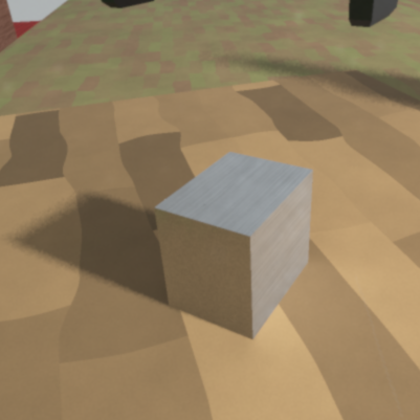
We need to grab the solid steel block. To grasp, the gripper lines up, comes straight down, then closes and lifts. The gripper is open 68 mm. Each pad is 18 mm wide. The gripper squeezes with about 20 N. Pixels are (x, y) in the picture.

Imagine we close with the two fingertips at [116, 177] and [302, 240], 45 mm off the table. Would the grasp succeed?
No.
